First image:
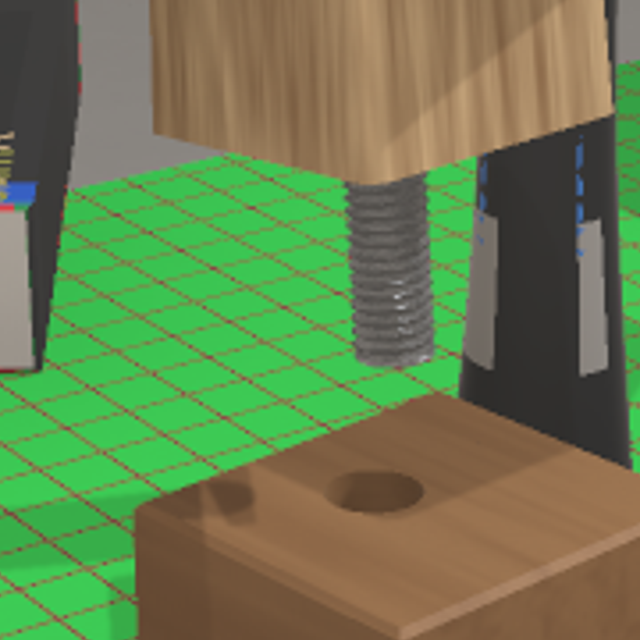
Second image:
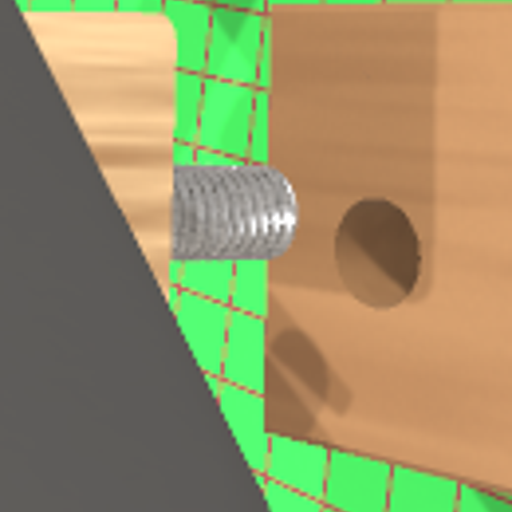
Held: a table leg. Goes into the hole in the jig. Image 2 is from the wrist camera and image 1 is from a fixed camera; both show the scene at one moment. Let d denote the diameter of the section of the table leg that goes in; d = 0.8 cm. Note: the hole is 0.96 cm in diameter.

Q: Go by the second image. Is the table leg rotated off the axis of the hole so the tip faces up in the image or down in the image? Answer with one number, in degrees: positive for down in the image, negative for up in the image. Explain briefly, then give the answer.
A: Tip at [268, 212]
10 mm back along its center line: [174, 213]
If it were straight, that would be at [180, 215]
The difference has a component of 2.7 px up in the image
At about 12.5 px/mm, that's 2.7 / 12.5 = 0.2 mm
Its back end leans asin(0.2 / 10) = 1° that way, so its tip points down in the image
Answer: 1
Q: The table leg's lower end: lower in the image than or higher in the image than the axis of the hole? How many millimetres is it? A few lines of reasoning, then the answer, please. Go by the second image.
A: Tip at [268, 212], hole at [376, 253]
Gap along the axis ≈ 12.5 mm
Pushed straight in, it lands at [368, 209]
Its miss has a component of 44.7 px up in the image
Scale that way ≈ 11.6 px/mm
Offset = 44.7 / 11.6 = 3.9 mm
Answer: higher, 3.9 mm
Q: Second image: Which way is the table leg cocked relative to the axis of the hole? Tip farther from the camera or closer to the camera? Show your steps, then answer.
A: If it were straight, the table leg would be seen about 44° from end-on
It's seen about 49° from end-on
Its back end leans 49 - 44 = 5° farther from the camera, so its tip points closer to the camera
Answer: closer
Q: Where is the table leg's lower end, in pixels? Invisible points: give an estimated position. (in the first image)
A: [395, 355]
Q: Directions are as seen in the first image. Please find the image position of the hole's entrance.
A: [373, 491]
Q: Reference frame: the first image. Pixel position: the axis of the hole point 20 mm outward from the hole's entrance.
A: [372, 294]
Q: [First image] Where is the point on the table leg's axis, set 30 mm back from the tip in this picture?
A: [377, 42]
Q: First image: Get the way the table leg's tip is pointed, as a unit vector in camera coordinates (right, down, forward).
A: [0.05, 0.93, 0.35]
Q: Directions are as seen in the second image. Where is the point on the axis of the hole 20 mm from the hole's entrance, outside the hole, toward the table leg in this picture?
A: [211, 262]
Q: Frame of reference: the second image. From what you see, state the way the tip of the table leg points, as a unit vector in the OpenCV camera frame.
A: [0.86, 0.08, 0.51]
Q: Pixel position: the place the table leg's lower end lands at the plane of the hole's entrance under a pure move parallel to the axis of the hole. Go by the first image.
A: [395, 476]
